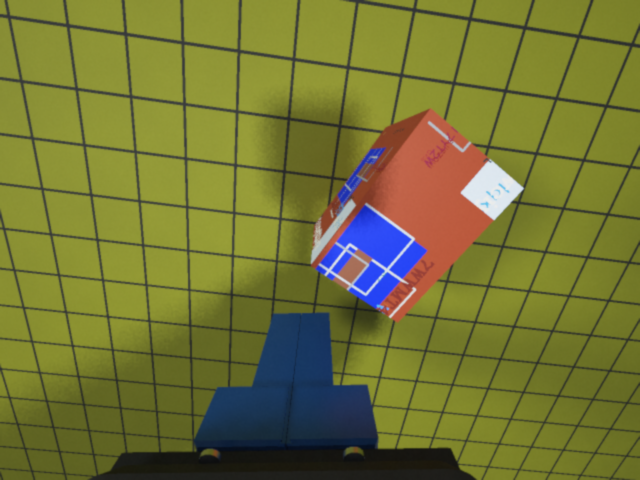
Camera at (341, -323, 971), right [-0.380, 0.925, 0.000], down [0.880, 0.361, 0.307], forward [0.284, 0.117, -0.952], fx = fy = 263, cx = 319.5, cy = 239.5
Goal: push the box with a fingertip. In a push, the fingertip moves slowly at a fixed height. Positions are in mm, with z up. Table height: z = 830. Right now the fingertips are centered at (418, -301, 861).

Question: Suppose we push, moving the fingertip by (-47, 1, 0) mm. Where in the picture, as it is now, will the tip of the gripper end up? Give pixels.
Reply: (342, 243)

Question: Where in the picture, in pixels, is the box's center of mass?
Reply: (390, 212)

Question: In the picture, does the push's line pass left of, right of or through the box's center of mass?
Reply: Left of it

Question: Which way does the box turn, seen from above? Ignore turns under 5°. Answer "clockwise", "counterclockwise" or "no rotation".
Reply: clockwise
